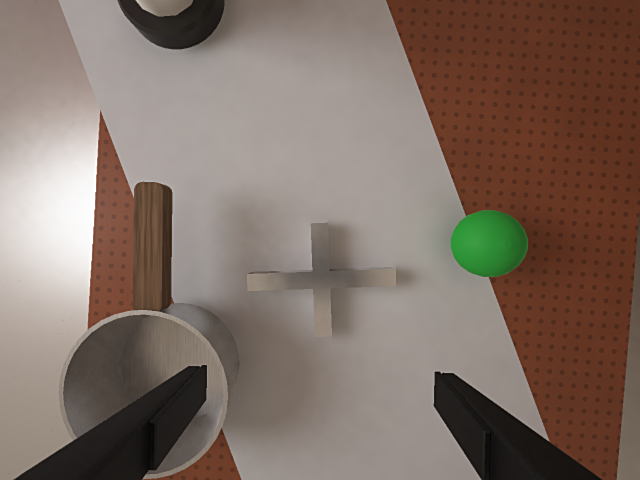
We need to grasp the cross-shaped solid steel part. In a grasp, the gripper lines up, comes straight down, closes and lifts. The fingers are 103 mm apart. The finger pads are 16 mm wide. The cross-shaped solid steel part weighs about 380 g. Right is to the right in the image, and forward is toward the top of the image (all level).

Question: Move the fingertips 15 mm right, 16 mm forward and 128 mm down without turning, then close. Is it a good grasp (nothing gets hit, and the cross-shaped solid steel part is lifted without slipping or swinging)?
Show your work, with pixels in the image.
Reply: Open fingertips: [280, 292] and [396, 295]
Their height above the table: 12 mm
Way in: a finger hits the cross-shaped solid steel part at [279, 284].
Answer: No
